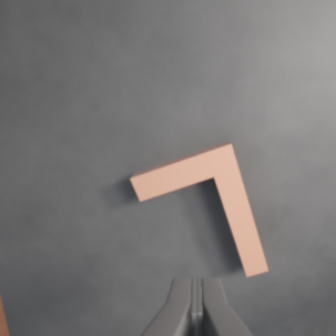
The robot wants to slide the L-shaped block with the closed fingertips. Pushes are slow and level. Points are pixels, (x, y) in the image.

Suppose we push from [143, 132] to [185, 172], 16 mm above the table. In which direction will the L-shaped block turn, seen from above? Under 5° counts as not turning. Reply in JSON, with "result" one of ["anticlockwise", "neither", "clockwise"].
{"result": "neither"}
